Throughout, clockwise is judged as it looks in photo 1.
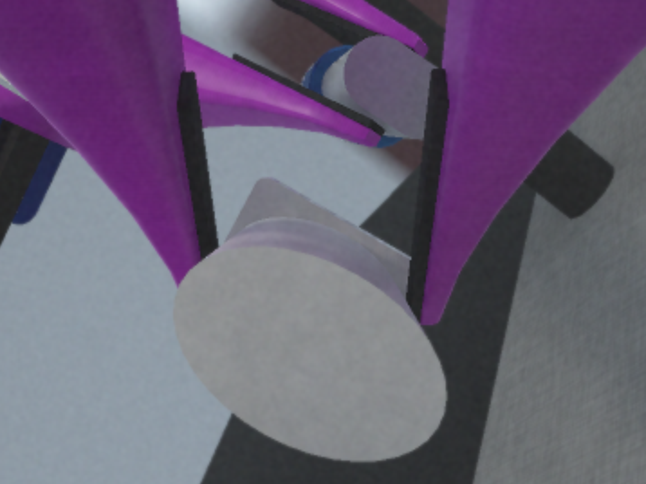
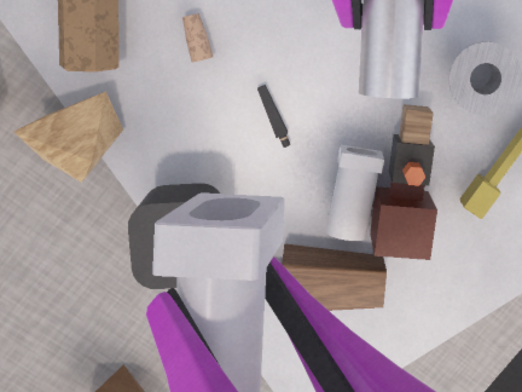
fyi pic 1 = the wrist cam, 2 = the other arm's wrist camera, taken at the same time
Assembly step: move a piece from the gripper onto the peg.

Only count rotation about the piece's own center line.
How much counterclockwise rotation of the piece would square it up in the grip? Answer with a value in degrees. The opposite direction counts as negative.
30
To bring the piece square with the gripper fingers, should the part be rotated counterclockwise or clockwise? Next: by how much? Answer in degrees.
30 degrees counterclockwise
